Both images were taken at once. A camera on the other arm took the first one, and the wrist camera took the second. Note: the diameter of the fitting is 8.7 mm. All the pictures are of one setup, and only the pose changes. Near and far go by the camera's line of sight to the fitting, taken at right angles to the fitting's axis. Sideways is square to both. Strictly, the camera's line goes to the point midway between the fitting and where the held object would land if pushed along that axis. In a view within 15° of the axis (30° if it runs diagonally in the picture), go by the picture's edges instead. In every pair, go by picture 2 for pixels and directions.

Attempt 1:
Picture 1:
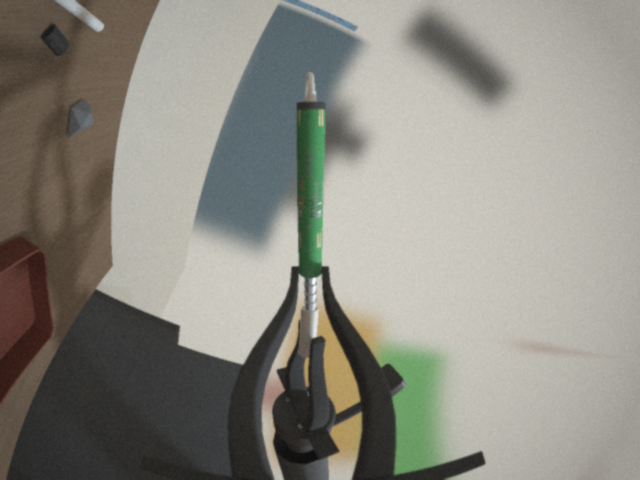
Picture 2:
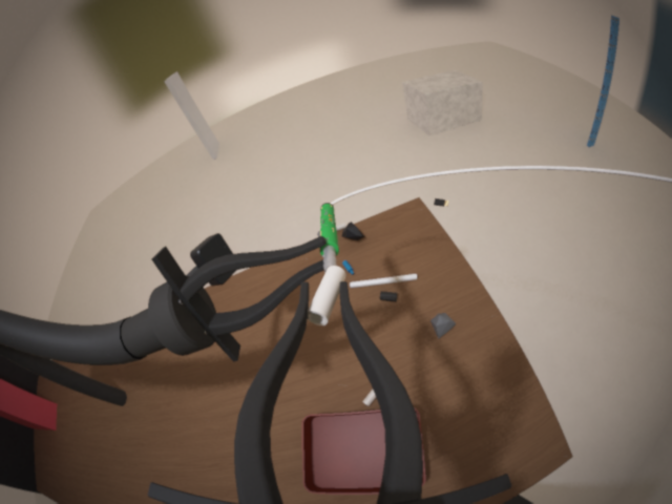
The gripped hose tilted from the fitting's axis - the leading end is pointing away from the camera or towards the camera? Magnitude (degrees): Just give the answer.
towards, 12°
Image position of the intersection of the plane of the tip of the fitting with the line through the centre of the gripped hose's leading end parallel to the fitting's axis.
x=336, y=269

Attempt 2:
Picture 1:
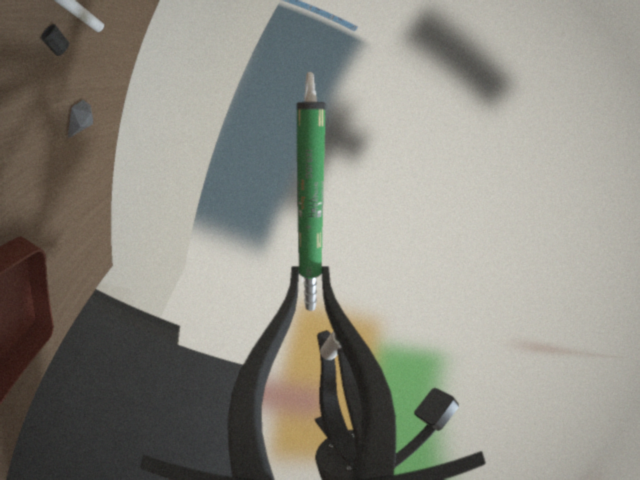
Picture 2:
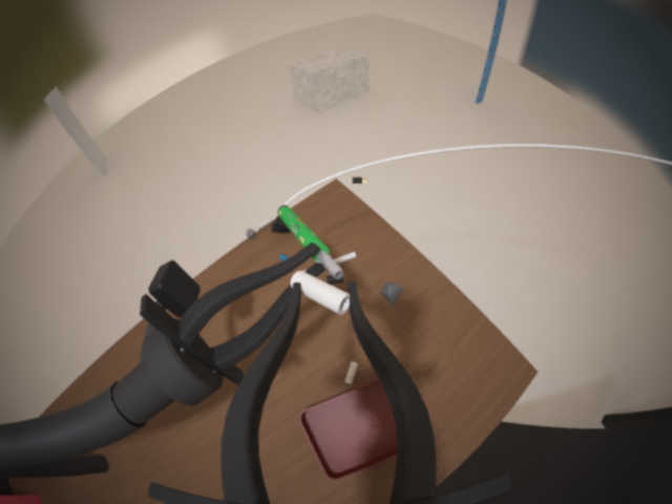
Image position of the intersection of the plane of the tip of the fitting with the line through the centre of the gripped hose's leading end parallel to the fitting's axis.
x=296, y=277

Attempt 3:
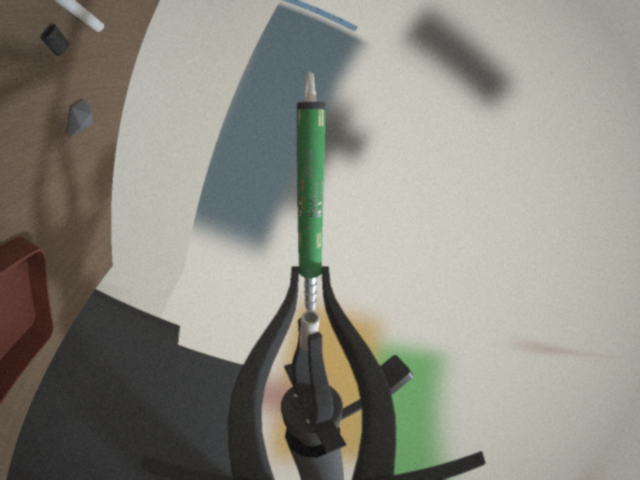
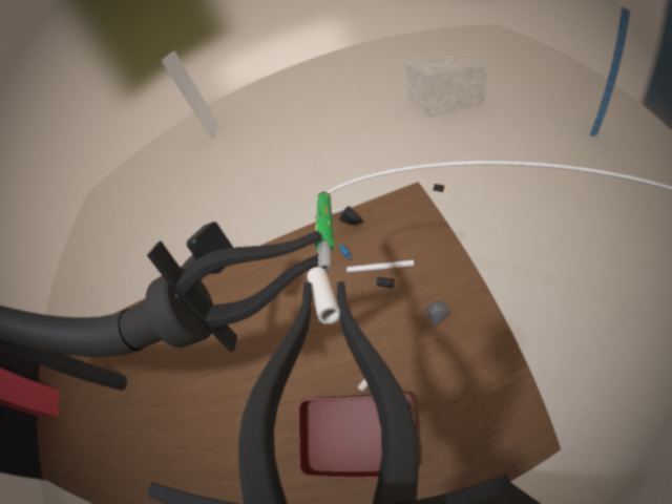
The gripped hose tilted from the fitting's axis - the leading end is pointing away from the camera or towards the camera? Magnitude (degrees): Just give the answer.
away, 1°
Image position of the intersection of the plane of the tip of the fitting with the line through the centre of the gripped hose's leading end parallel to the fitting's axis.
x=317, y=271

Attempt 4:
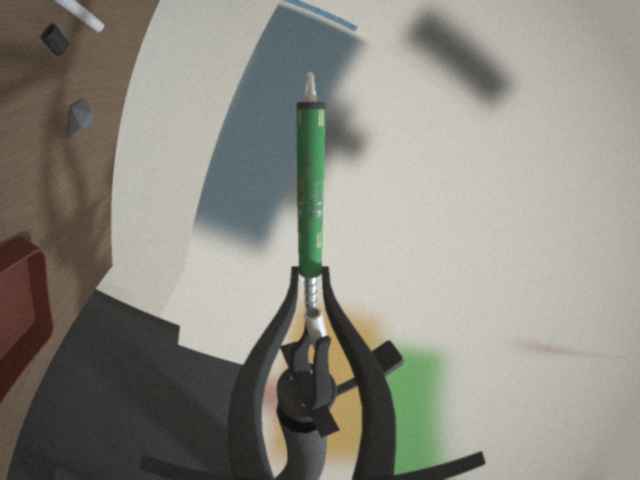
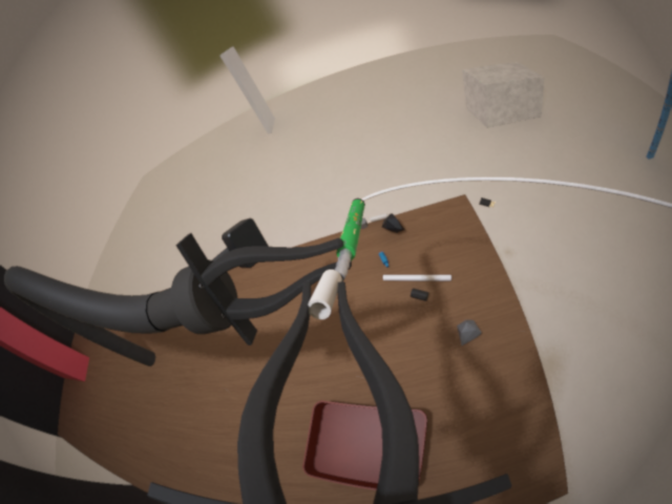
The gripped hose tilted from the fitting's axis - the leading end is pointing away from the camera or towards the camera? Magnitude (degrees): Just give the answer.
away, 10°
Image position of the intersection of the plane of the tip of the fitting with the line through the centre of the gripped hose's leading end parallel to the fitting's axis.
x=332, y=277

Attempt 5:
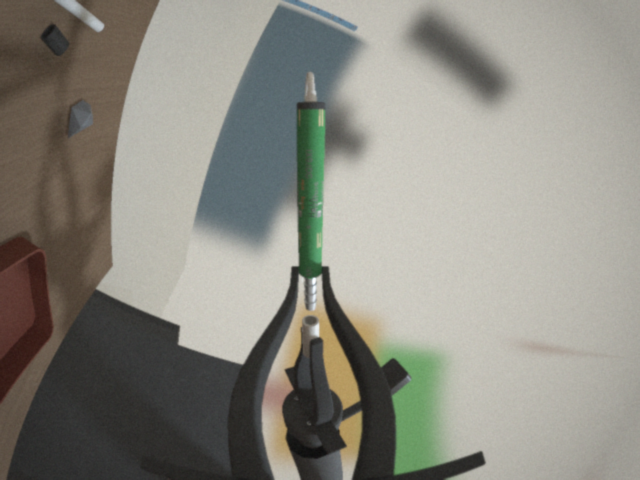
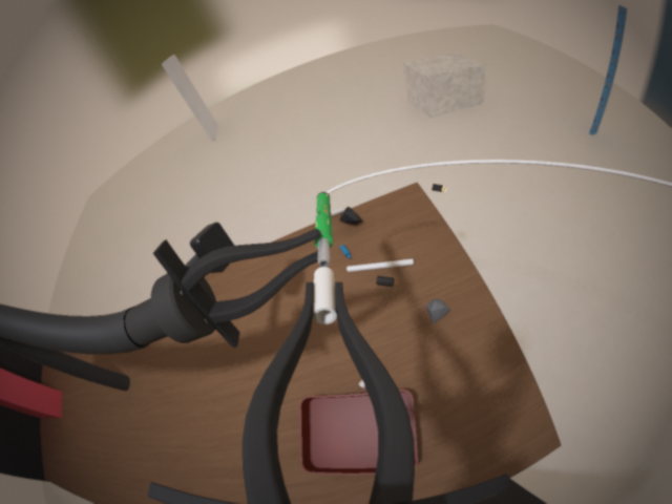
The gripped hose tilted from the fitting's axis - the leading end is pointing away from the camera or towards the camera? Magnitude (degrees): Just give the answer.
0°
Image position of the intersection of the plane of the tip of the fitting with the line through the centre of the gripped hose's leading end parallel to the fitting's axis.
x=324, y=264

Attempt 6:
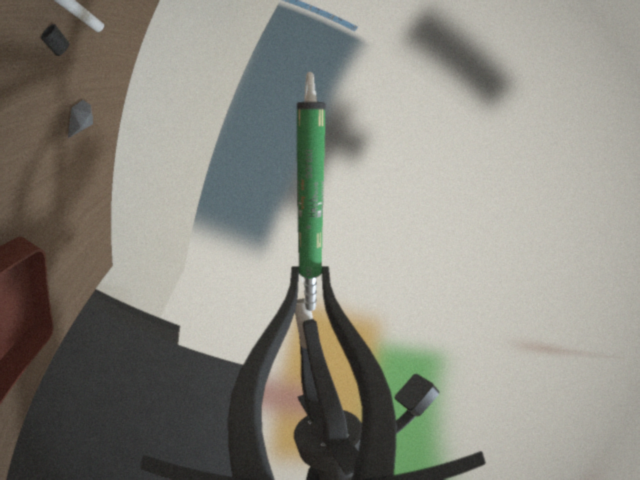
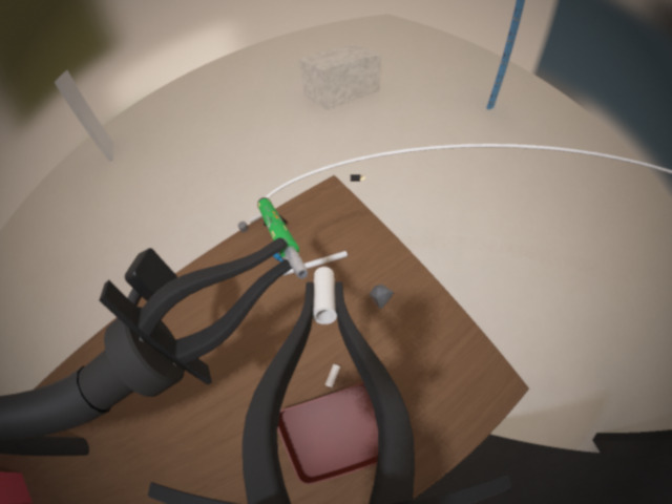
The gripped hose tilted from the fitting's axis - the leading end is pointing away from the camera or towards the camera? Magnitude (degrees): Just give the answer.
away, 10°
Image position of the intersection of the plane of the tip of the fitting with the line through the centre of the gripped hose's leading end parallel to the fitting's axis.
x=322, y=271
